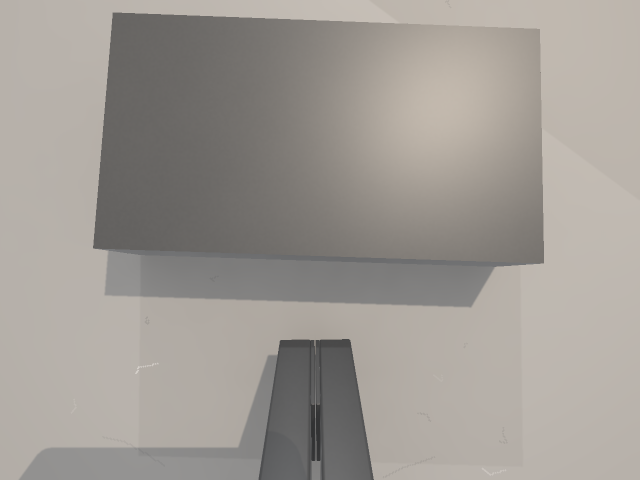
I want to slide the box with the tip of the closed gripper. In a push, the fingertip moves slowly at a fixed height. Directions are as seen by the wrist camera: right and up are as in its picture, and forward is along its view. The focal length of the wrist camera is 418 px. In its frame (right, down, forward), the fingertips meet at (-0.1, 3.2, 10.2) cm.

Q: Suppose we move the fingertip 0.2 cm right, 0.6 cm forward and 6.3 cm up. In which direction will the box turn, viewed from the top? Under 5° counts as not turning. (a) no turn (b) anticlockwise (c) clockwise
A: a
